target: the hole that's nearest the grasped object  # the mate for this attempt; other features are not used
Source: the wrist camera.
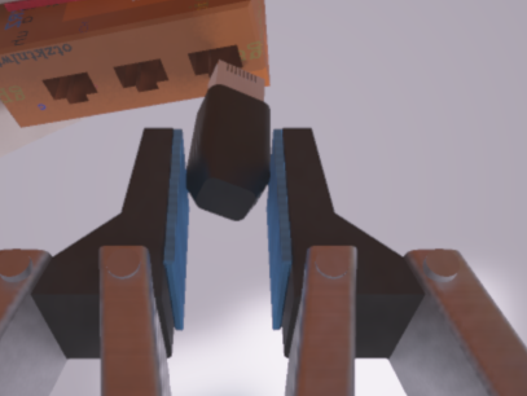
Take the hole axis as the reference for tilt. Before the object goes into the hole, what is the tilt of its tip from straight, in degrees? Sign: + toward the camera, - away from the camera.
-14°
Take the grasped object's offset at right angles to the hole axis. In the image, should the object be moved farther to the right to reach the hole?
No
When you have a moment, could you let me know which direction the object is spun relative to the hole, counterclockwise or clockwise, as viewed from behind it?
Clockwise
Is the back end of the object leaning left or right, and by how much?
Left, 3°
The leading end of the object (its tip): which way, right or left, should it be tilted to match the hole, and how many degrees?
Left, 3°
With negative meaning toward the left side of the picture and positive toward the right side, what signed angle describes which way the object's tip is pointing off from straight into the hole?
+3°
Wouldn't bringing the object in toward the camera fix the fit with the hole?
Yes
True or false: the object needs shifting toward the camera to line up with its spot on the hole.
True
